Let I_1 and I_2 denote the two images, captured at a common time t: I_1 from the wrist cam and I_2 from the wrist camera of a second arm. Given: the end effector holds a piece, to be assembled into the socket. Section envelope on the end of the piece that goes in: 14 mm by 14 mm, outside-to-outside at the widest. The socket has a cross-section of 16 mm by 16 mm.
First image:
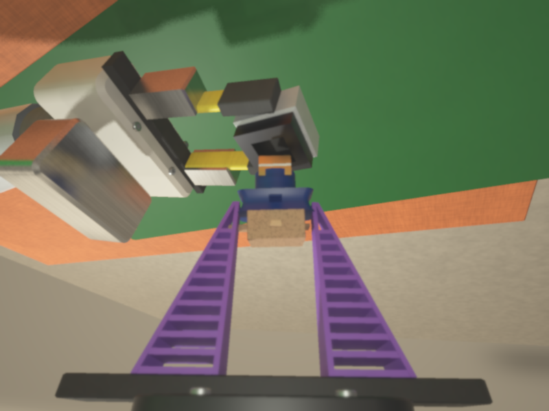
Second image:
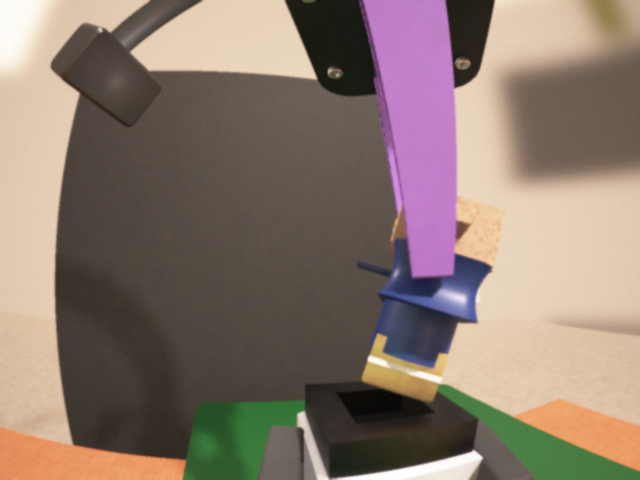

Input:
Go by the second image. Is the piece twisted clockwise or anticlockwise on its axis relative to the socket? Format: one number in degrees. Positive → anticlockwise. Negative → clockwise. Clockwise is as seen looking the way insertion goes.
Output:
-24
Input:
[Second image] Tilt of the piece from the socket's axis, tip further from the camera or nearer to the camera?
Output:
nearer
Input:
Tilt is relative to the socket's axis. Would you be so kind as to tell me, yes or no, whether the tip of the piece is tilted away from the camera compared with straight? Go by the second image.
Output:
No
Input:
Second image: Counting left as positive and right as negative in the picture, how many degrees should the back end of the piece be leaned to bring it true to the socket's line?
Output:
16°
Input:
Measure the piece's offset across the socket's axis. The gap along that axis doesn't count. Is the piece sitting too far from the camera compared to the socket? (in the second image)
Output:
Yes
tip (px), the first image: (274,162)
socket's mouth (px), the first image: (273,153)
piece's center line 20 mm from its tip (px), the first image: (275,203)
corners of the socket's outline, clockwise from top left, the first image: (250,144), (283,136), (295,161), (265,167)
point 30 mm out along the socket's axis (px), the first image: (262,206)
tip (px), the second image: (395,386)
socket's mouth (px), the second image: (382,402)
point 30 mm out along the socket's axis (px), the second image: (389,256)
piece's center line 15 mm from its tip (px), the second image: (419,317)
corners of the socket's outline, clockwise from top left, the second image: (335,392), (403,386), (436,412), (356,424)
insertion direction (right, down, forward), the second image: [-0.02, 1.00, -0.07]
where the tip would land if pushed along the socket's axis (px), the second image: (394,401)
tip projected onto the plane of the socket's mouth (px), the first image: (276,156)
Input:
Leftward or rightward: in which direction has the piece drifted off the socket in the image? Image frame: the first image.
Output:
Rightward
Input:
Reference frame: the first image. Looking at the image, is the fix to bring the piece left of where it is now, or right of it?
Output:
The fix is to bring it left.
